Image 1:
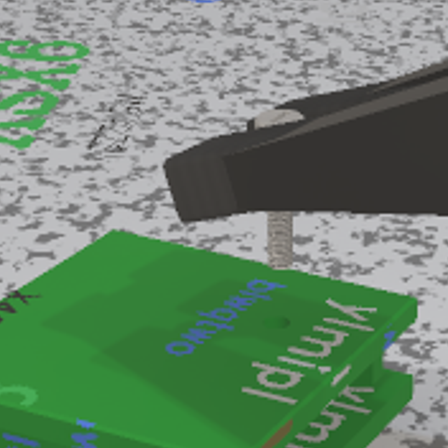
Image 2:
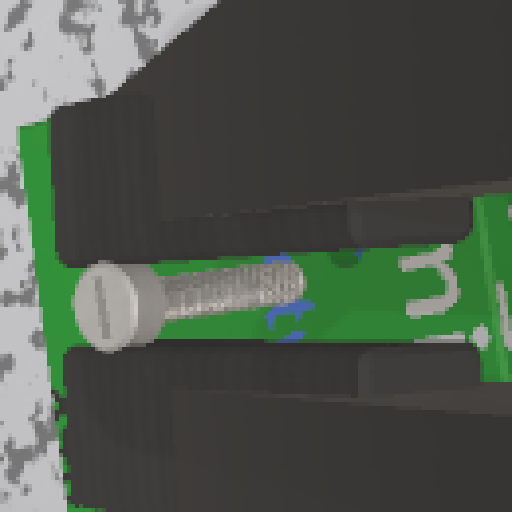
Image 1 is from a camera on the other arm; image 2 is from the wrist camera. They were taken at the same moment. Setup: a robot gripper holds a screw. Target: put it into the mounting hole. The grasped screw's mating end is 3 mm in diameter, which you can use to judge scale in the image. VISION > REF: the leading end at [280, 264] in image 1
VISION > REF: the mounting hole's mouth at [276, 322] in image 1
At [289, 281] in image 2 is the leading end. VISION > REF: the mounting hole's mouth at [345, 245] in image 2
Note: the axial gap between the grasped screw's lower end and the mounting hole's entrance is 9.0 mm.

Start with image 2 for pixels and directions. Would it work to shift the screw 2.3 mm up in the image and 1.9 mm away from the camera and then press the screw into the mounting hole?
No. Tilt the screw's back end 2 degrees up in the image, pivoting on its leading end. Then make that move, and slide it straight in.
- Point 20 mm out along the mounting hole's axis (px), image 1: [280, 168]
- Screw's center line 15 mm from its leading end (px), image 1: [280, 147]
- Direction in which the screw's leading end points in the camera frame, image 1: [-0.05, 0.93, 0.35]
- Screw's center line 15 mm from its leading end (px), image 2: [142, 302]
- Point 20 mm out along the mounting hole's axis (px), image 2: [160, 255]
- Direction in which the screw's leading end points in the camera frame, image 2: [0.68, -0.07, 0.73]
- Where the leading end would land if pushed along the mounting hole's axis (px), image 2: [368, 276]
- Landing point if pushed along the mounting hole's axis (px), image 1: [278, 333]
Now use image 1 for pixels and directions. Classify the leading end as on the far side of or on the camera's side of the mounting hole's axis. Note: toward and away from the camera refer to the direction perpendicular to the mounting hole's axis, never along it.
Camera's side
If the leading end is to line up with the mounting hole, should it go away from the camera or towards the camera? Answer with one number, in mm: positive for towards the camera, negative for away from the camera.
-3.0
